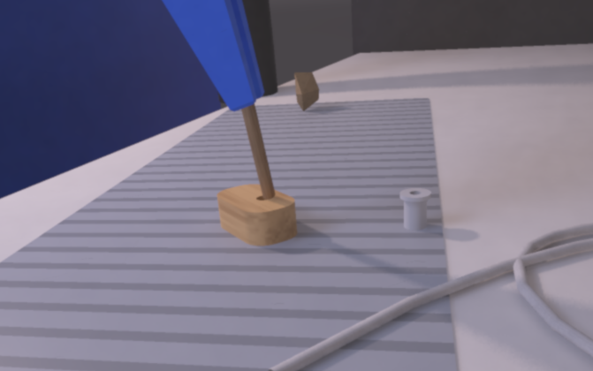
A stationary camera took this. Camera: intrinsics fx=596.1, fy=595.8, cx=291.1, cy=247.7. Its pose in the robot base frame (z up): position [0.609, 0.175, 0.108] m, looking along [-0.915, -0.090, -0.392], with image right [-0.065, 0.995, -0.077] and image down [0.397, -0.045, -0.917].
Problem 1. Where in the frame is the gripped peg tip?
(269, 195)
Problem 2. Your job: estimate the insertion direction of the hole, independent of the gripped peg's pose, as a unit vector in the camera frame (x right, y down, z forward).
[0.08, 0.92, 0.39]
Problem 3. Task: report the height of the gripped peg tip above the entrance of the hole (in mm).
1.1 mm
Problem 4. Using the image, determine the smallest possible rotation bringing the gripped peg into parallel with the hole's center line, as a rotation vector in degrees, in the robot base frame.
[-4, -19, 0]
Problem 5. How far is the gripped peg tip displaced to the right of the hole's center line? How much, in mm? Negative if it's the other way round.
2.7
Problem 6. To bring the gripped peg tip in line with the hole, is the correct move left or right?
left
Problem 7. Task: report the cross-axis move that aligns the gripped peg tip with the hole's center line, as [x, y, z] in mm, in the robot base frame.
[-0.2, -2.8, 0.0]
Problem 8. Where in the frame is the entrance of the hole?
(263, 197)
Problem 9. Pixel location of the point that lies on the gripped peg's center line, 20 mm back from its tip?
(261, 161)
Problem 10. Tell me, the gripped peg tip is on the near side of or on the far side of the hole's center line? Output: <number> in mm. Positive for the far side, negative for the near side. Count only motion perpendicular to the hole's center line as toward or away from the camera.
-0.5
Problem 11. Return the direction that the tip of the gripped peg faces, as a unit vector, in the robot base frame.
[-0.33, 0.07, -0.94]
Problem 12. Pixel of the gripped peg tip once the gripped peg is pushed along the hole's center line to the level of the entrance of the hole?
(269, 197)
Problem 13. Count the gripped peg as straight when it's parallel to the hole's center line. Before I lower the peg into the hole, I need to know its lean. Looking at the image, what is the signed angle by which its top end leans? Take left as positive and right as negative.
6.5°
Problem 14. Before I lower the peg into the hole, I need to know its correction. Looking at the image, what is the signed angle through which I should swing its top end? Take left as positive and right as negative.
-6.5°
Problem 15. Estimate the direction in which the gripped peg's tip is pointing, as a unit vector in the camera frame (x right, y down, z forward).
[0.16, 0.73, 0.66]
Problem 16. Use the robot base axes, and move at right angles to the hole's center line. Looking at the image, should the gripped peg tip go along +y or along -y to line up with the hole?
-y
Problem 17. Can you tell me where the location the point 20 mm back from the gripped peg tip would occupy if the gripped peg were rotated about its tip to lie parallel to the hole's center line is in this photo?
(265, 155)
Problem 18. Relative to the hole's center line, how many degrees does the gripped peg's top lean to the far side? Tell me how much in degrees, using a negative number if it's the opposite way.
-18.5
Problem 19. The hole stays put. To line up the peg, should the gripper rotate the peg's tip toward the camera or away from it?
Rotate the tip 18.5° toward the camera.
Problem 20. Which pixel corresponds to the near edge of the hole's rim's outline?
(264, 200)
